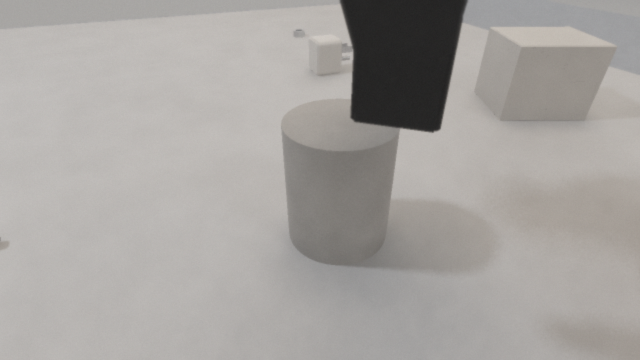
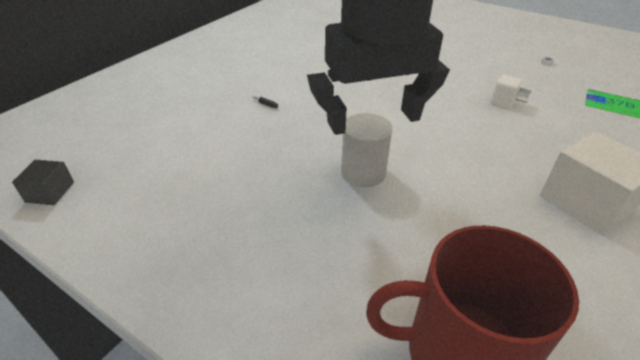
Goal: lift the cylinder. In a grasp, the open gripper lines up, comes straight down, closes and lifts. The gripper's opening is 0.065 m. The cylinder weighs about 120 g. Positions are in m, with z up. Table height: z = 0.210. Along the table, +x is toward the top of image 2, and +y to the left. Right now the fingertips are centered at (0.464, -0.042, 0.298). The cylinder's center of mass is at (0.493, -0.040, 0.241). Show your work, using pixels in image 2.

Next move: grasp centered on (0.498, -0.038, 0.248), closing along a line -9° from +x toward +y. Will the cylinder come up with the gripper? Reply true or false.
Open fingertips: (360, 161) and (365, 126)
Their height above the table: 0.038 m
Way in: clear.
The fingers overlap it by 0.025 m from their tips.
Width at the pads: 0.051 m
Once gripped, the pads press on it head-on.
Weight: about 120 g
Center of mass: (365, 150), 0.003 m horizontally from the middle of where it's gripped
The pads can hold that.
Answer: true
